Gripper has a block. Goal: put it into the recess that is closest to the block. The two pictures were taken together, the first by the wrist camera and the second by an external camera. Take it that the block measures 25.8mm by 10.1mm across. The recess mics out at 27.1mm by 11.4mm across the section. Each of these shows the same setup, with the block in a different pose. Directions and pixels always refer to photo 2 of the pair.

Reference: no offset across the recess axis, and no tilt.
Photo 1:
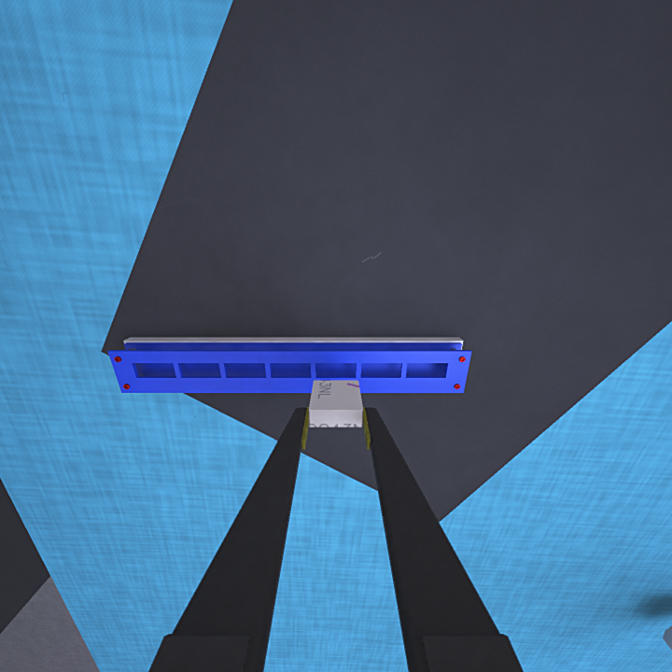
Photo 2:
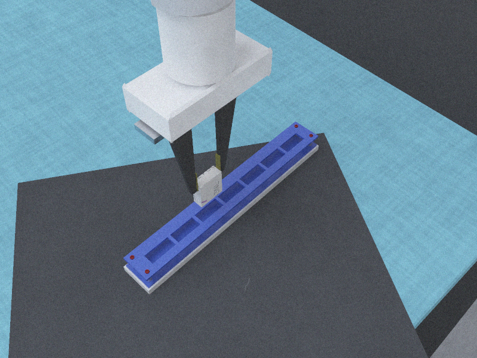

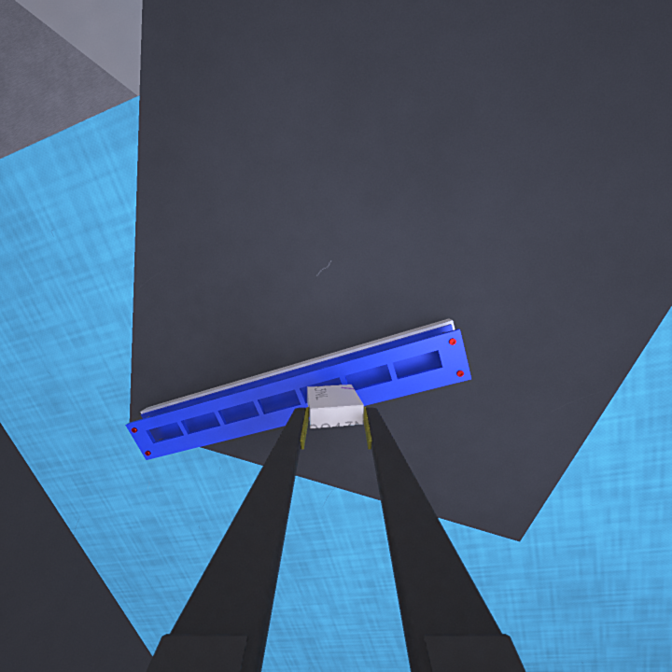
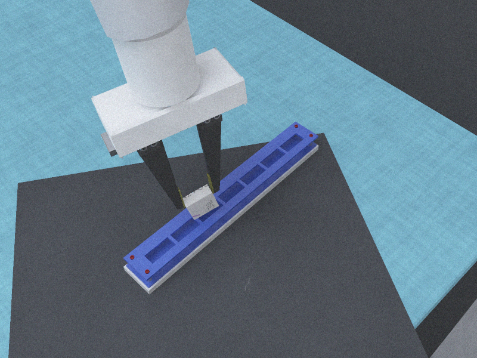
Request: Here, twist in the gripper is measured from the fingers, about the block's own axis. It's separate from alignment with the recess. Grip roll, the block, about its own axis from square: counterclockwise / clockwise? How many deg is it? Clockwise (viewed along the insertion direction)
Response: 0 degrees
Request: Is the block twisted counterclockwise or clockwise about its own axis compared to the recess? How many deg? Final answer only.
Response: 19 degrees clockwise
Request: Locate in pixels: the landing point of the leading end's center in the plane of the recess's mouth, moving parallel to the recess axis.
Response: (204, 215)
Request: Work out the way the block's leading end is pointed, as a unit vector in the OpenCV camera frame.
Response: [0.18, 0.46, 0.87]
